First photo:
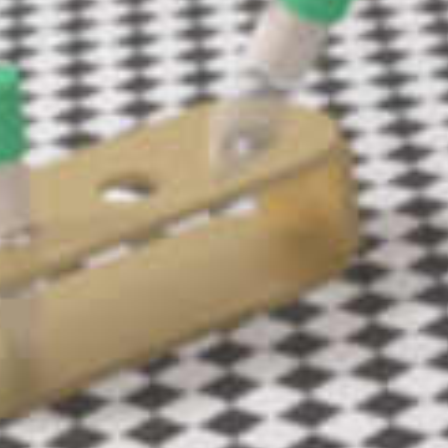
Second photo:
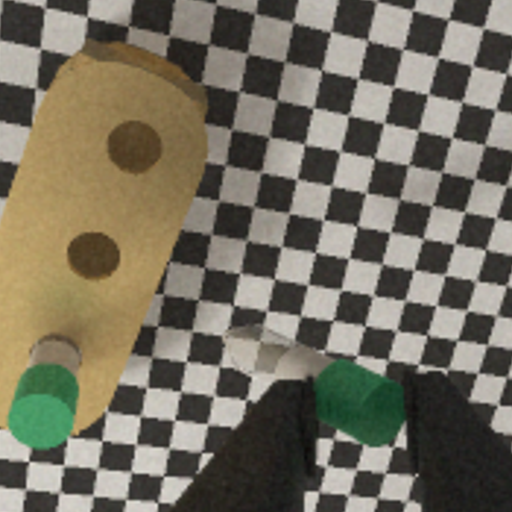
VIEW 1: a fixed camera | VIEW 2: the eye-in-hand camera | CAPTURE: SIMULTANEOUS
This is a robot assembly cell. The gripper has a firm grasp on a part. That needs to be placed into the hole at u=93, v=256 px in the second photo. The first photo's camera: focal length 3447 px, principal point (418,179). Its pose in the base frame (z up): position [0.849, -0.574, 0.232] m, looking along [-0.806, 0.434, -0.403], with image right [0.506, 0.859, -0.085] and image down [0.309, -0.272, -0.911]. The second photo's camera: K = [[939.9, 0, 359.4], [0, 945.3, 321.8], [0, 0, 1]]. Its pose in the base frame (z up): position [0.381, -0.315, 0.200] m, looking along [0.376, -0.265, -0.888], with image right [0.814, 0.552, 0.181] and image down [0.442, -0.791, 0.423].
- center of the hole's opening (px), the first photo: (129,186)
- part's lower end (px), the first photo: (217,178)
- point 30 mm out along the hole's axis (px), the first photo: (106,3)
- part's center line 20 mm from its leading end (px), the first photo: (271,73)
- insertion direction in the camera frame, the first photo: [0.09, 0.91, 0.40]
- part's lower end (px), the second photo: (226,335)
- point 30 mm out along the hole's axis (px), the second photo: (80,322)
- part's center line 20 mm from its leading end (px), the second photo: (288,366)
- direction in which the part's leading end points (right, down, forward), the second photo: [-0.66, -0.27, 0.70]
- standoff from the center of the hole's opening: 10.3 mm
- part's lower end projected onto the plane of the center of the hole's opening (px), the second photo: (223,313)
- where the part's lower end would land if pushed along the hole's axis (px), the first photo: (225,242)
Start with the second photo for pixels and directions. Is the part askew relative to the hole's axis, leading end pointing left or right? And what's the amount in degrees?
30° left
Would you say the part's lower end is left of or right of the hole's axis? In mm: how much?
25.7 mm right
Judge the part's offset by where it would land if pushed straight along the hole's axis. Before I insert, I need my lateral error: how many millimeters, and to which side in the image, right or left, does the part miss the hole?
25.7 mm, right
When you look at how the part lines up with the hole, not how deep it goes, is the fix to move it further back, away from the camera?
No
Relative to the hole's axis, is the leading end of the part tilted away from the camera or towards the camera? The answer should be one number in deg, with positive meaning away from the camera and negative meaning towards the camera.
+7
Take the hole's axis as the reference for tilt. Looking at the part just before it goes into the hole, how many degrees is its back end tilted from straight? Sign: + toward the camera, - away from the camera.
+7°
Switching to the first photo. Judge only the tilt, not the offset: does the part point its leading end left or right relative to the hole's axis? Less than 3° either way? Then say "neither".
left
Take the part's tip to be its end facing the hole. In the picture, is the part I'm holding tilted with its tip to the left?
Yes
